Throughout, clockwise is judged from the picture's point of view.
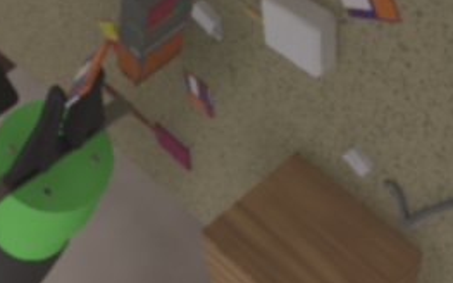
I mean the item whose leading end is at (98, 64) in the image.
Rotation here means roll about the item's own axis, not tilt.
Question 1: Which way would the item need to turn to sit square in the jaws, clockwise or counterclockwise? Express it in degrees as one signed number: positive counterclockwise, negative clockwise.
-29
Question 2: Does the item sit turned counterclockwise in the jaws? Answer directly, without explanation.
Yes
